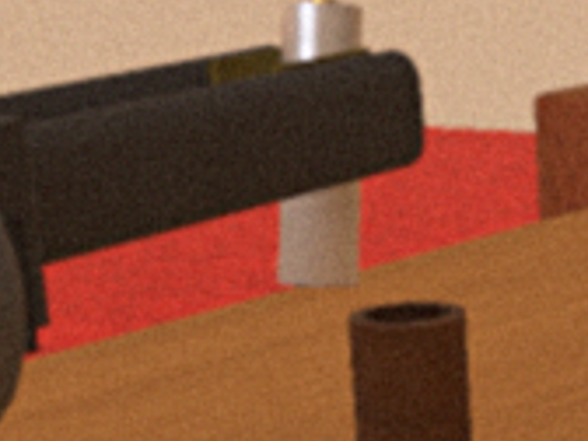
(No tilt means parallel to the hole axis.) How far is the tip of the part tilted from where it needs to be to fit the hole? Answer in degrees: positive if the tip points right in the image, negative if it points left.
-5°

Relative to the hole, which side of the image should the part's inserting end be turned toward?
Right

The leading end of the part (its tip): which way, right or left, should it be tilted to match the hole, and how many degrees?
Right, 5°

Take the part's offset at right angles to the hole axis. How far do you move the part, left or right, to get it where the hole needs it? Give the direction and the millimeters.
16.0 mm right

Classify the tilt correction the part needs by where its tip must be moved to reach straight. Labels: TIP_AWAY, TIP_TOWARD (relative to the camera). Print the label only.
TIP_AWAY

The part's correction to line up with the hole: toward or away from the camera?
Away
